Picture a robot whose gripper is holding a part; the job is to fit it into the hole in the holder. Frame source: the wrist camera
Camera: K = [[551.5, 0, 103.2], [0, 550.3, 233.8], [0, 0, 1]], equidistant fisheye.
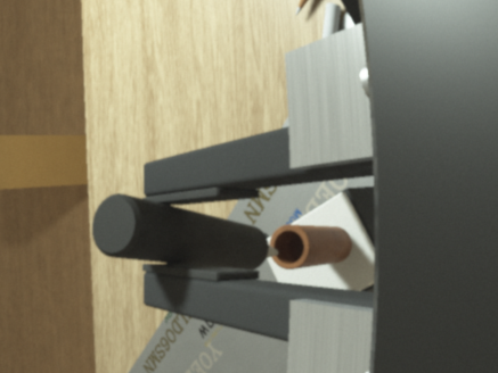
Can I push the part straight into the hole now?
Not yet. Swing the part's rear end 6° down in the image, pivoting on its tip. Shift the part 1.9 mm up in the image and 5.2 mm away from the camera. Then push it straight in.
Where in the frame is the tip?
x=275, y=252
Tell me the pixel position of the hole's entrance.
x=288, y=247
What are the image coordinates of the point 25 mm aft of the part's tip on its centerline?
x=244, y=247
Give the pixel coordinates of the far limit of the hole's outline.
x=273, y=248
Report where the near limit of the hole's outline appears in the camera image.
x=304, y=246
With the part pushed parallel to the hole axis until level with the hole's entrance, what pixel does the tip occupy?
x=300, y=251
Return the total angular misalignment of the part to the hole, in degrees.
6
